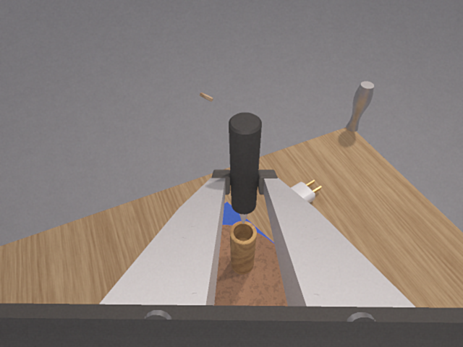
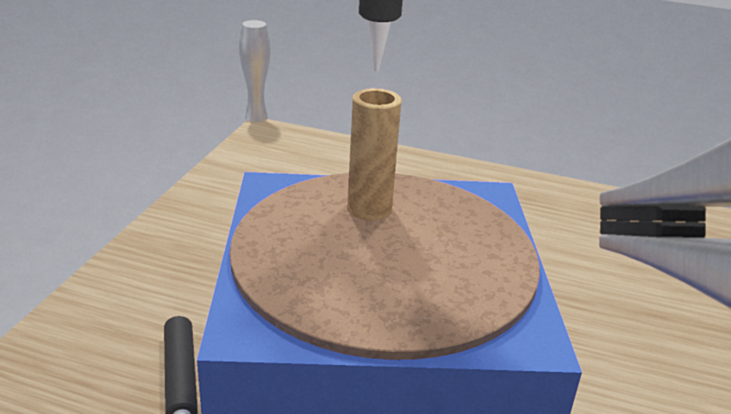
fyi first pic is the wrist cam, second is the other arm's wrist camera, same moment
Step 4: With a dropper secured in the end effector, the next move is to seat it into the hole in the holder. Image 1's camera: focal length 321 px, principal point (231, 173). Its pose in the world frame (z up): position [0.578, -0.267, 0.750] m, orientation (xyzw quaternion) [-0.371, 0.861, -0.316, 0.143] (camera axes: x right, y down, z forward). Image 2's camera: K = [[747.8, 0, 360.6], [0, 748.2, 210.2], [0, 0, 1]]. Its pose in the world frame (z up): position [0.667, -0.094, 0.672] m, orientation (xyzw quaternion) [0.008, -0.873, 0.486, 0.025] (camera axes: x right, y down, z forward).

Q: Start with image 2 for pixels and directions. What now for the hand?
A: It's lined up and straight, so slide it straight in.
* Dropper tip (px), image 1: (243, 222)
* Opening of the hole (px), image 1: (243, 232)
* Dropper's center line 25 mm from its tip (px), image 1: (243, 199)
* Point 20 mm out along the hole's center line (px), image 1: (243, 215)
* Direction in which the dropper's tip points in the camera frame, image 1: [0.02, 0.65, 0.76]
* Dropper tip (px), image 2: (376, 70)
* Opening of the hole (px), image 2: (377, 97)
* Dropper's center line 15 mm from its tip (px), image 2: (379, 29)
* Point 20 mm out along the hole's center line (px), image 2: (380, 44)
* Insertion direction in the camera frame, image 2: [-0.05, 0.85, 0.53]
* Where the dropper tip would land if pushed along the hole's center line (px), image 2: (374, 96)
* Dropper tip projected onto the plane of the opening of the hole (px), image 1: (243, 230)
